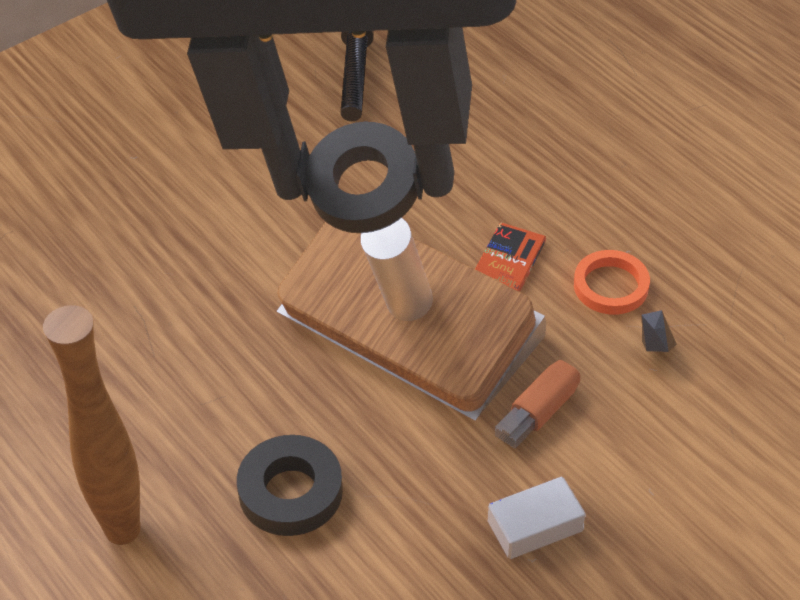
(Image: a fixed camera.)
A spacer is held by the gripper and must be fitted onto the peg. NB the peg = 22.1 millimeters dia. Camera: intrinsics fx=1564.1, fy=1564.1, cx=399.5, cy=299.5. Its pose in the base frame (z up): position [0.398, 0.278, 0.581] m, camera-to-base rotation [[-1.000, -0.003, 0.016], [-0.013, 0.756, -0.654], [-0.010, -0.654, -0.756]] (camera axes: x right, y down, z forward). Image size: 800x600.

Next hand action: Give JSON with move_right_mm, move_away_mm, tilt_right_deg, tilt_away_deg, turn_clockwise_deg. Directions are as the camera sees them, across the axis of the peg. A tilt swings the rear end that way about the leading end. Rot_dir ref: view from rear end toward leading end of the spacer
{"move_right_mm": 0.1, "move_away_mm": 0.3, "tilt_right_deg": 0, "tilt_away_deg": 0, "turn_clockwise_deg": 0}

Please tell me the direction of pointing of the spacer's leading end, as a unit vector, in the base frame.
[-0.16, -0.24, -0.96]

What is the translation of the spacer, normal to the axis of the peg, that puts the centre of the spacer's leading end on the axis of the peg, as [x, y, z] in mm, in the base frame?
[0.0, -0.3, 0.1]
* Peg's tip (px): x=385, y=236
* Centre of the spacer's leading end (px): x=365, y=184
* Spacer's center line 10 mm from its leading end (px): x=360, y=171
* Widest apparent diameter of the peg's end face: 51 px
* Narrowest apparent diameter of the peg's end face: 43 px
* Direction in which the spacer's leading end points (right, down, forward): [0.17, 0.44, 0.88]
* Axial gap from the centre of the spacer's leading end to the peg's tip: 44.8 mm
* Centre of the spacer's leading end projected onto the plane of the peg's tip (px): x=385, y=237
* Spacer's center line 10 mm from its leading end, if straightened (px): x=360, y=171
